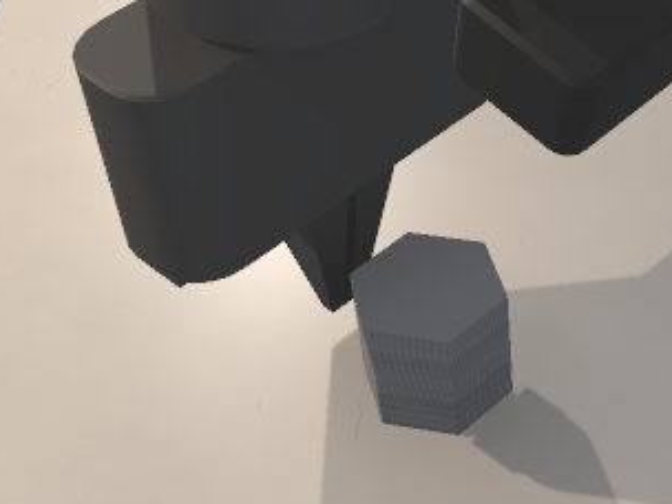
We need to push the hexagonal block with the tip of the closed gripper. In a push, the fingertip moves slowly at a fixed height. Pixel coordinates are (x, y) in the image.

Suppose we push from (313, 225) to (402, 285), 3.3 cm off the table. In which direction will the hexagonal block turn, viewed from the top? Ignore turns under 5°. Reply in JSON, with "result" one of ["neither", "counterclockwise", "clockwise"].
{"result": "neither"}

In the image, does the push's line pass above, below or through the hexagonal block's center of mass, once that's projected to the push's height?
Through it

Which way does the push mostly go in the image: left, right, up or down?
right
